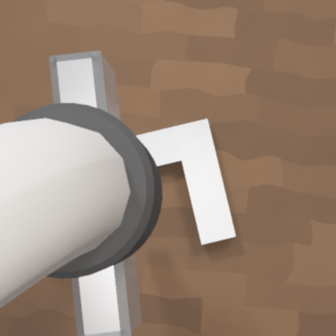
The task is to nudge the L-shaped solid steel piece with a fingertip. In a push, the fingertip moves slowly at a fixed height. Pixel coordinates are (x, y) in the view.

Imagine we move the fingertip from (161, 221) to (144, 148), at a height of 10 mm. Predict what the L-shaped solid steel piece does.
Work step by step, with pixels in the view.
In the view, it goes mostly up.
The center of mass is at (191, 173).
The push's line passes left of the center of mass.
Pushing up, left of the center of mass, turns it clockwise.
Answer: It slides, and turns clockwise by about 20° (seen from above).
